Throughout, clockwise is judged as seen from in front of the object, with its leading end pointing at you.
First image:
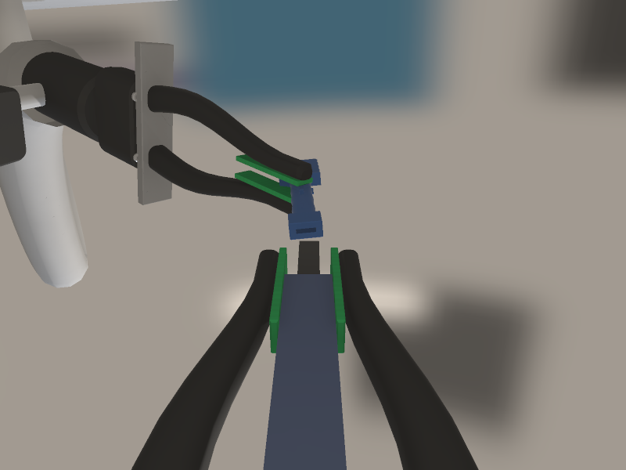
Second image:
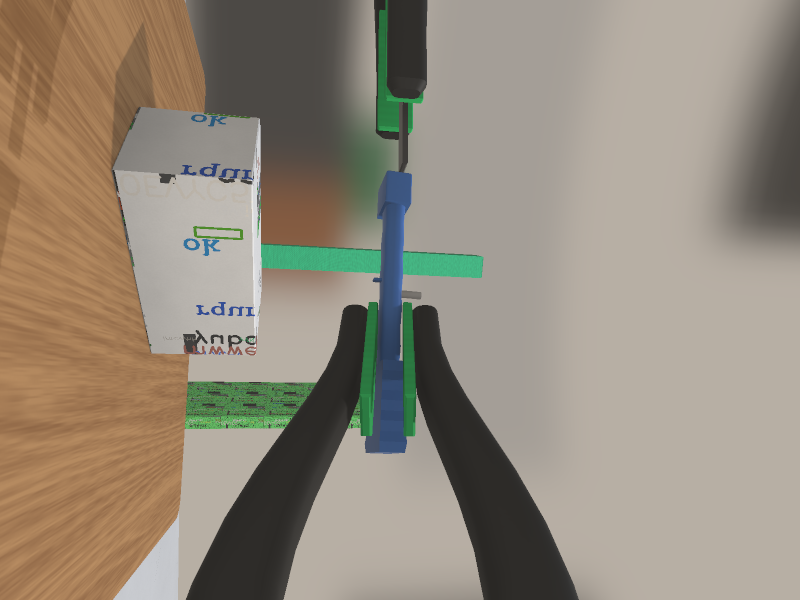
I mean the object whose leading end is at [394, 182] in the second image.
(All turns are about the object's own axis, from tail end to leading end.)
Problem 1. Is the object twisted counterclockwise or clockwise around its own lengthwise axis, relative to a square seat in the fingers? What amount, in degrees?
Counterclockwise, 13°
